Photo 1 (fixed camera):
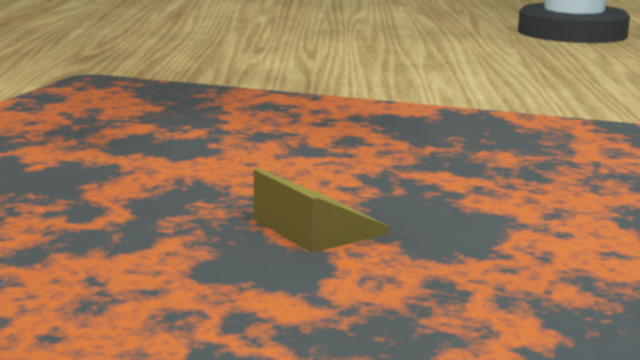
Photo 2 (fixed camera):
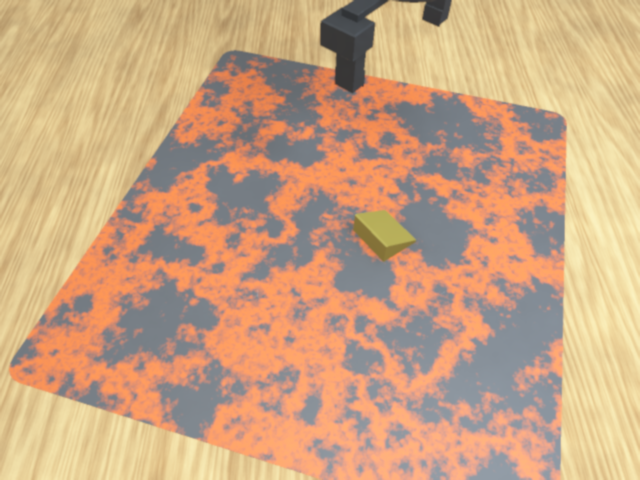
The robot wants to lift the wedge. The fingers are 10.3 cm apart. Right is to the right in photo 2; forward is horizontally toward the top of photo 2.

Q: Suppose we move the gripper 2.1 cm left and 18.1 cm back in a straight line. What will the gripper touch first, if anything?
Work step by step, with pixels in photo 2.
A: Path of the gripper's tip: [394, 51] to [385, 234]
Height above the table: 11.0 cm to 11.0 cm
Nothing is in the way.
Answer: Nothing
